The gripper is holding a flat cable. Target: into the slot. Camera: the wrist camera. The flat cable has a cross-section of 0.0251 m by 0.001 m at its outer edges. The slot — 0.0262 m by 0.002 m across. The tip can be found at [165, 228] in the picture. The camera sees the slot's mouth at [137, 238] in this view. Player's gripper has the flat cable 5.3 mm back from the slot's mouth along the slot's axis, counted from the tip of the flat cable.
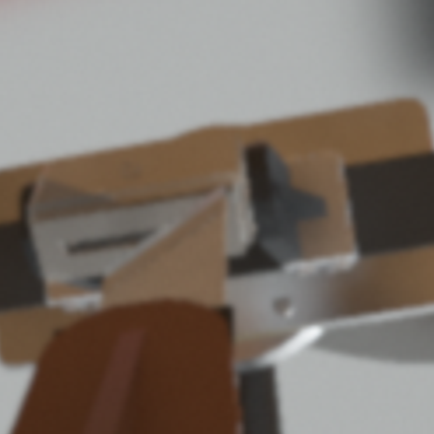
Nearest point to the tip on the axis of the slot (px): [135, 252]
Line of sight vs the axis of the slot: 27°
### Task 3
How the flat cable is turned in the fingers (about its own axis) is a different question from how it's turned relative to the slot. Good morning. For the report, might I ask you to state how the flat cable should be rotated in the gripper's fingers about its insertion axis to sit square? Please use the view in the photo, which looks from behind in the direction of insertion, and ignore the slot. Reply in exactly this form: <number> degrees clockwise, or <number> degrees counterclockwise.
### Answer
28 degrees clockwise
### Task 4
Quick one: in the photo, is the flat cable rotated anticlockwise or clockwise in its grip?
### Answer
It's rotated anticlockwise in its grip.
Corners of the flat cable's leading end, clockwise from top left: [107, 266], [222, 185], [226, 189], [110, 270]
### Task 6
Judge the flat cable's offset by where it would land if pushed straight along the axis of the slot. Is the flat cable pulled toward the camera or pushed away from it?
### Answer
pulled
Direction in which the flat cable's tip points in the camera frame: [0.07, -0.44, 0.90]
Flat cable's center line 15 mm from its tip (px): [160, 271]
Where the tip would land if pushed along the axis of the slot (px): [167, 215]
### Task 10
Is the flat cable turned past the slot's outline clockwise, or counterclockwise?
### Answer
counterclockwise
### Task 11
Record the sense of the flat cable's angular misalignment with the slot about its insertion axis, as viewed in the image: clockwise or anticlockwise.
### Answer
anticlockwise
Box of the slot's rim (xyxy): [63, 221, 212, 254]
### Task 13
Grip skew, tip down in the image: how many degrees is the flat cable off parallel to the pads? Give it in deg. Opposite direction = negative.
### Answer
0
